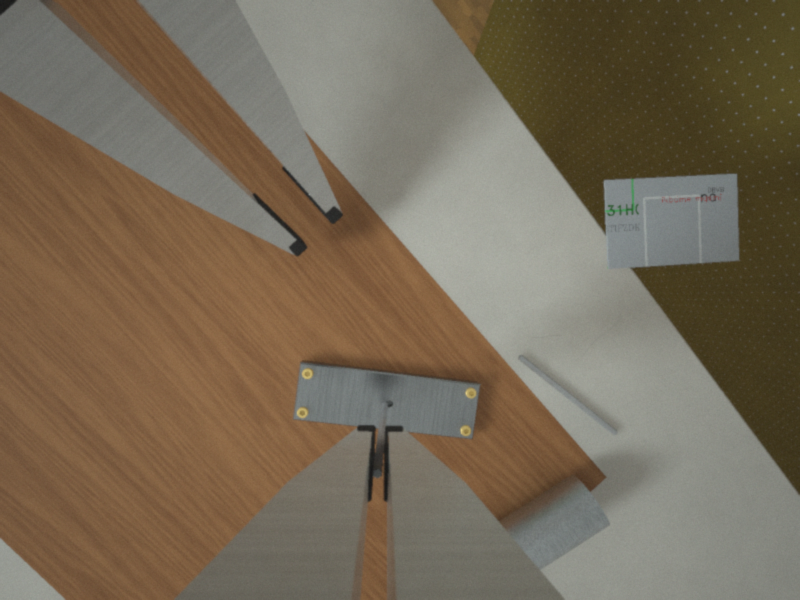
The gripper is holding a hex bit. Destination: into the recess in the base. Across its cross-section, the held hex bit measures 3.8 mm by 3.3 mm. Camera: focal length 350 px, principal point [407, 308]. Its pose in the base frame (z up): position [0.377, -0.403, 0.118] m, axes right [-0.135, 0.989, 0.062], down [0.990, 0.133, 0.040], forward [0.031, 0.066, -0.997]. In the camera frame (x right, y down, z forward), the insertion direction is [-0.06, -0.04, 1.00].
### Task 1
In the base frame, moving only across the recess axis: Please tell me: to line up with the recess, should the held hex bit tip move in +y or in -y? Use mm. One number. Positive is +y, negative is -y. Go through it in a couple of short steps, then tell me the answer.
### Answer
Move right ≈ 2.8 mm, along [-0.15, 0.99, 0.00]
Move away from the camera ≈ 0.2 mm, along [0.99, 0.15, 0.00]
y: 2.8 × 0.99 + 0.2 × 0.15 = 2.8 mm
Answer: 2.8

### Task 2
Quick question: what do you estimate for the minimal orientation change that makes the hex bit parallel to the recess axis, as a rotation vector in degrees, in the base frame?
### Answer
[-2, 0, 0]

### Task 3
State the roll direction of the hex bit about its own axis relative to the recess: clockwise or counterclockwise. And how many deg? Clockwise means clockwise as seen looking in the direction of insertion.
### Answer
Can't tell exactly from this view: probably between 1° counterclockwise and 38° counterclockwise. I'd look again from closer, or from another side.

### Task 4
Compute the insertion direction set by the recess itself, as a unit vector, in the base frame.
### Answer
[0.00, 0.00, -1.00]

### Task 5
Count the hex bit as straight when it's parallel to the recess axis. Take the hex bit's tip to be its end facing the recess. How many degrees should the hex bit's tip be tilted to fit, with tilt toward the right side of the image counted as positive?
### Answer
-2°

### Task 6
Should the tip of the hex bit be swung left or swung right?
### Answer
It should be swung left.

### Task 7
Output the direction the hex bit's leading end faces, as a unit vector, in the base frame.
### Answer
[0.01, 0.03, -1.00]
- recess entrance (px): [389, 403]
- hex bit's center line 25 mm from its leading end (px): [383, 420]
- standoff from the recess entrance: 2.6 mm
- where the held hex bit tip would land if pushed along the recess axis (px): [384, 403]
